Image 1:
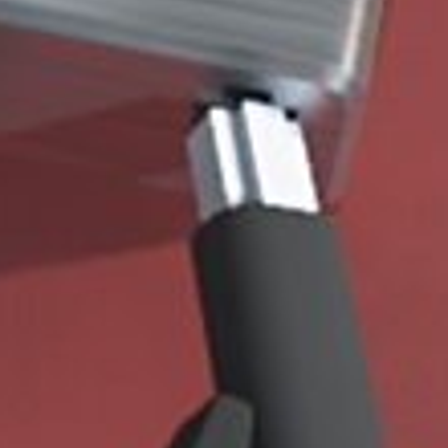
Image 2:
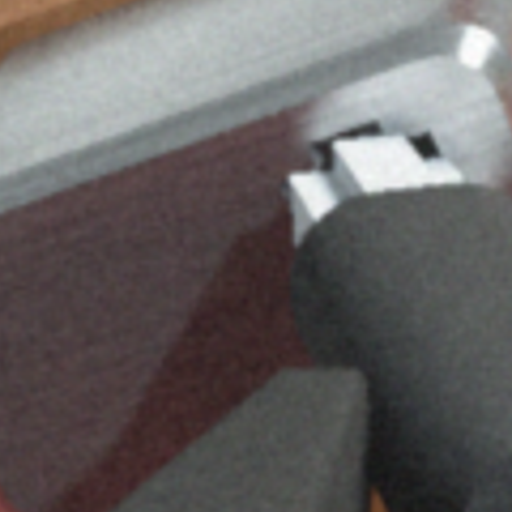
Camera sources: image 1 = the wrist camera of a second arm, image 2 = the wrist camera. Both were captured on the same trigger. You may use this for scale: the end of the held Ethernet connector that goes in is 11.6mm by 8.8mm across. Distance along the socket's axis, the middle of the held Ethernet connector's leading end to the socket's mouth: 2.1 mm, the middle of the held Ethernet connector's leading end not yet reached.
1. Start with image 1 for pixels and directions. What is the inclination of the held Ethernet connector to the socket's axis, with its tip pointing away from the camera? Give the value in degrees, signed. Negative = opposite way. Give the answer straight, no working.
-1

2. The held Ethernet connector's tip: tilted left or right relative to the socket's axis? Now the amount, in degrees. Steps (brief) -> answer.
Tip at (242, 130)
30 mm back along its center line: (284, 345)
If it were straight, that would be at (199, 336)
The difference has a component of 85.1 px right
At about 8.94 px/mm, that's 85.1 / 8.94 = 9.5 mm
Its tail end leans asin(9.5 / 30) = 18° that way, so its tip points left
=> left, 18°

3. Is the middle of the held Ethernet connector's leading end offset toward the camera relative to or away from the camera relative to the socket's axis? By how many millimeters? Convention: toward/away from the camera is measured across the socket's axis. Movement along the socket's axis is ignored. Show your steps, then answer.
Image 1: tip at (242, 130), socket at (244, 117)
Image 2: tip at (370, 209), socket at (373, 199)
Let g be the gap along the axis, d the offset away from image 1's camera, and s the offset to the right in image 1
s ≈ 0.1 mm
In image 1 it looks 1.6 mm out along the axis: 0.79 g + 0.61 d = 1.6
In image 2 it looks 0.0 mm across the axis (right is positive): 0.58 d + 0.82 s = 0.0
Solving: g = 2.1 mm, d = -0.1 mm
=> toward, 0.1 mm

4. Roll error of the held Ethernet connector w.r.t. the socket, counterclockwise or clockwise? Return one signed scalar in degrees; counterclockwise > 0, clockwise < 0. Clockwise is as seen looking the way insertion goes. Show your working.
Across its tip, its midline runs from (198, 123) to (284, 137)
Matched to the socket, that would run from (194, 133) to (289, 127)
So it's rolled about 21° clockwise
=> -21
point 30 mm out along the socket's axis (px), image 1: (201, 322)
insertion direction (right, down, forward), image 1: [0.25, -0.77, 0.58]
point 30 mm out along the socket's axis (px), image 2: (327, 396)
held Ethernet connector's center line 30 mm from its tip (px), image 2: (469, 357)
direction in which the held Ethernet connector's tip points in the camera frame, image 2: [-0.30, -0.36, 0.88]
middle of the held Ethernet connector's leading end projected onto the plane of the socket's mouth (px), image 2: (373, 197)
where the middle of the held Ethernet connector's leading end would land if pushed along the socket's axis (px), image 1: (244, 116)

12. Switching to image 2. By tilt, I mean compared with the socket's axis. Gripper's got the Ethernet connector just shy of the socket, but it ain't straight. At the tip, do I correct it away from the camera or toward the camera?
Toward

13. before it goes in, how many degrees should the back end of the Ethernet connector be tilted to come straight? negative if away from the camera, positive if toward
-10°
